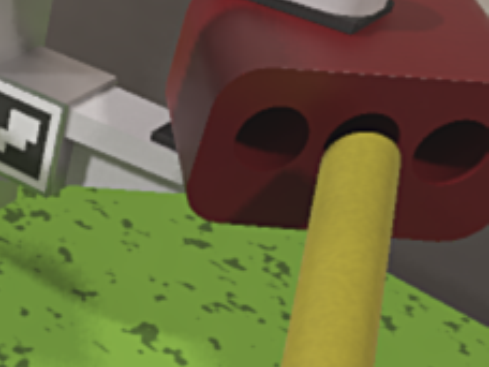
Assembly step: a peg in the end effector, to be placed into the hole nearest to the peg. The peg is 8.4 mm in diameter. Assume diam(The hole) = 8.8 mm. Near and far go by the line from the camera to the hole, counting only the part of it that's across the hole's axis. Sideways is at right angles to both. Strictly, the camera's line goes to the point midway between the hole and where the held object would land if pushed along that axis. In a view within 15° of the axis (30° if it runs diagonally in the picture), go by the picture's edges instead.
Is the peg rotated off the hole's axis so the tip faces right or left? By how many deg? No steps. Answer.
right, 16°
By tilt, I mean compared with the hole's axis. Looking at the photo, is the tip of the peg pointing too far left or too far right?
It's pointing too far right.
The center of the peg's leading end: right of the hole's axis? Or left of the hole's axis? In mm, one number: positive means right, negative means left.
-0.8
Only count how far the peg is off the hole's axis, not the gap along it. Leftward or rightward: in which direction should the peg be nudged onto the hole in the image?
Rightward
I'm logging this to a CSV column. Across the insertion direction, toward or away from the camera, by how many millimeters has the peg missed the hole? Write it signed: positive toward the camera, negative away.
2.0
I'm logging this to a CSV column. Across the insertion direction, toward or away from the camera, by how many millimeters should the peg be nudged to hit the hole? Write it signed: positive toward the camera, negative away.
-2.0
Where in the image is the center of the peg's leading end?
(359, 164)
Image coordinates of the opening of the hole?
(360, 146)
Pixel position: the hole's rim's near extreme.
(348, 118)
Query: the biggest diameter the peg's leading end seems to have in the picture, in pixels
80 px
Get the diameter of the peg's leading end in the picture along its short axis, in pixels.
60 px
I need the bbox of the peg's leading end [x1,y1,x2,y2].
[320, 133, 400, 193]
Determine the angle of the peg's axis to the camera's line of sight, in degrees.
34°
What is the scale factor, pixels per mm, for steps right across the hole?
9.5
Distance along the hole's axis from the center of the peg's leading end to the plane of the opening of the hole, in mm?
6.5 mm
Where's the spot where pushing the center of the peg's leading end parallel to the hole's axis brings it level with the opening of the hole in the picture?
(348, 137)
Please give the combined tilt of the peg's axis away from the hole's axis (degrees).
16°
